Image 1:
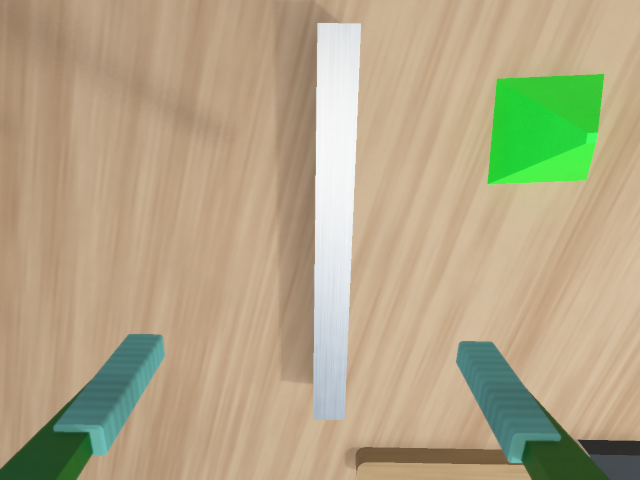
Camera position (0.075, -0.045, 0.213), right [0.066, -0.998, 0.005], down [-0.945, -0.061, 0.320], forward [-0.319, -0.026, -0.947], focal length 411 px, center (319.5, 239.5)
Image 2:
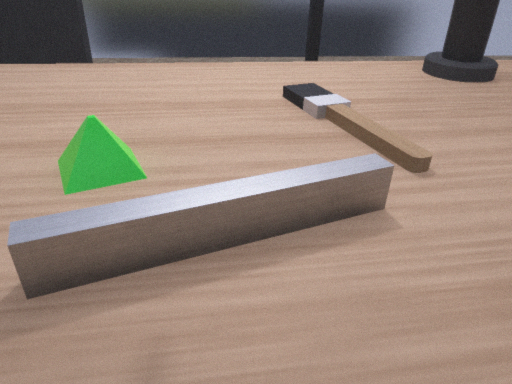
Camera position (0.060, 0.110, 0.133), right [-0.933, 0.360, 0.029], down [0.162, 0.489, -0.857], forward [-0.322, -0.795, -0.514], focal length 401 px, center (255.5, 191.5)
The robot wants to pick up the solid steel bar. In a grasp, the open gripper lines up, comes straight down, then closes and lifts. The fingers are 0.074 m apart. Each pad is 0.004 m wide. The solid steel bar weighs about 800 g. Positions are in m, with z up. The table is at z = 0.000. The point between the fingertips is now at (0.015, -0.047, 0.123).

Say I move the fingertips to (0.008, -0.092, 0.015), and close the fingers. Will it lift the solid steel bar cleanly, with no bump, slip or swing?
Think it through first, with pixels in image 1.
Open fingertips: (329, 244) and (473, 248)
Their height above the table: 0.015 m
Way in: a finger hits the solid steel bar at (314, 247).
Answer: No
